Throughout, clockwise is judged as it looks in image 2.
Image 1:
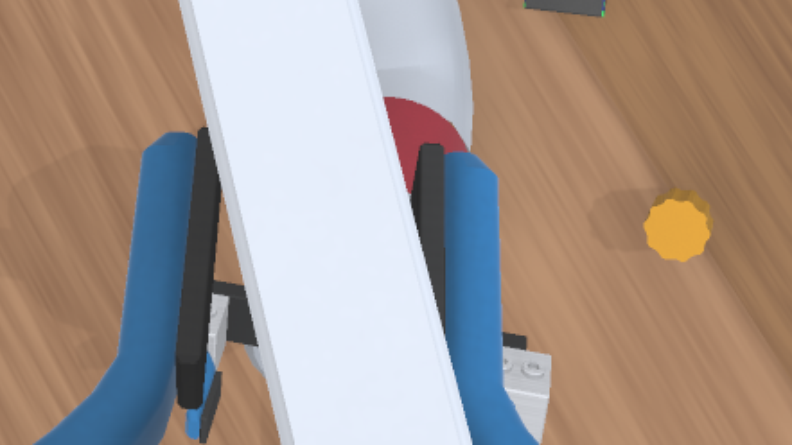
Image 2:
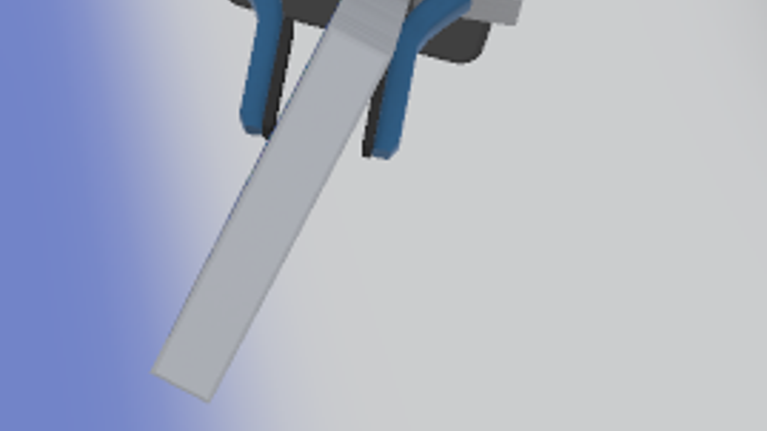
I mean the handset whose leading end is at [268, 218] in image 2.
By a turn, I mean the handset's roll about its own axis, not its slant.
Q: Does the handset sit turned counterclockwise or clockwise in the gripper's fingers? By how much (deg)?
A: clockwise, 17°
